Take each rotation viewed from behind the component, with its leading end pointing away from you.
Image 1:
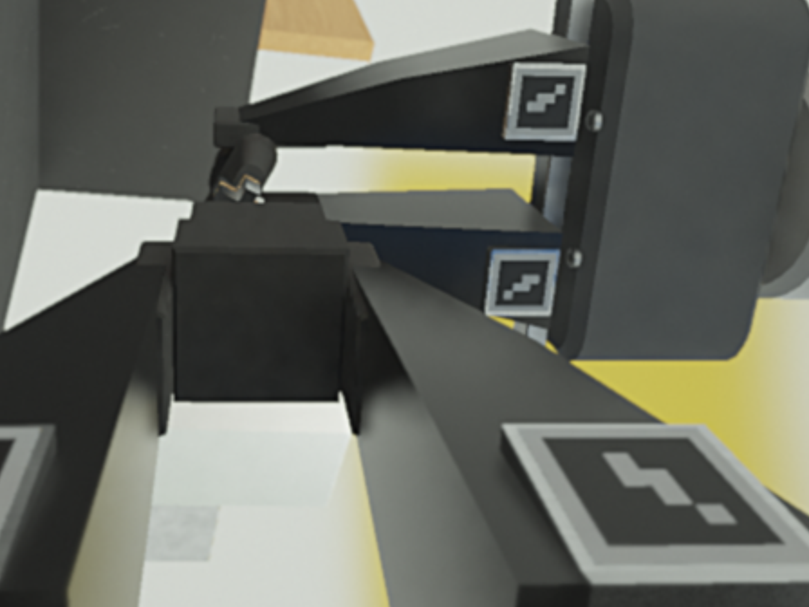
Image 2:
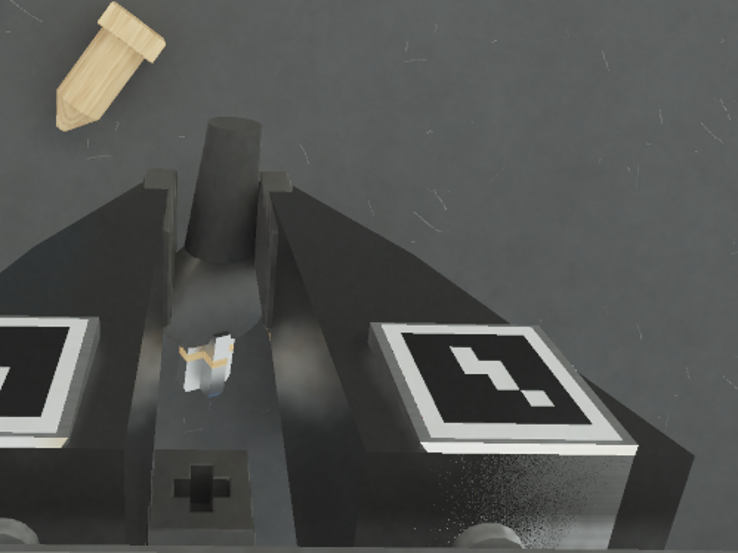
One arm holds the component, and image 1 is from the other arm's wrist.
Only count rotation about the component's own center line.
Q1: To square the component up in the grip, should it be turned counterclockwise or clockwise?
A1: clockwise

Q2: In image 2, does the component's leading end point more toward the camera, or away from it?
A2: away

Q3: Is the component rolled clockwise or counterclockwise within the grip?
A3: counterclockwise
